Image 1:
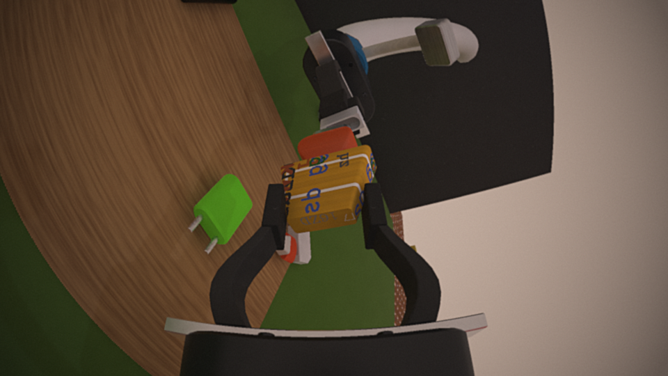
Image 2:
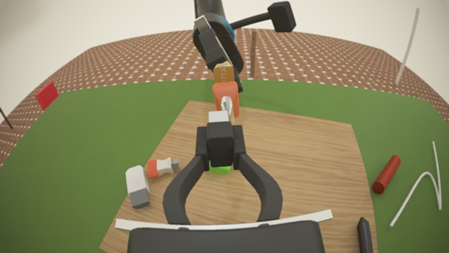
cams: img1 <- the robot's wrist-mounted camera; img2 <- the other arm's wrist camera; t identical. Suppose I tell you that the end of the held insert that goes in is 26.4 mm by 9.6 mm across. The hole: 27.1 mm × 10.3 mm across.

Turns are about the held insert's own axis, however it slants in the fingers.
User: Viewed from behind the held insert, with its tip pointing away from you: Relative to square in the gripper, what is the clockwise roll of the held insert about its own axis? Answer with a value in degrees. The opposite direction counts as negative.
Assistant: -20
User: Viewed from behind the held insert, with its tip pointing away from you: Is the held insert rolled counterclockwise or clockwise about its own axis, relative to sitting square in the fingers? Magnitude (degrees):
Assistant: 20° counterclockwise
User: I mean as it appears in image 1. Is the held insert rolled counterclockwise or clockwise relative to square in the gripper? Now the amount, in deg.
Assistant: 20° counterclockwise
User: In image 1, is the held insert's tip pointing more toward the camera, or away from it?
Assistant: away
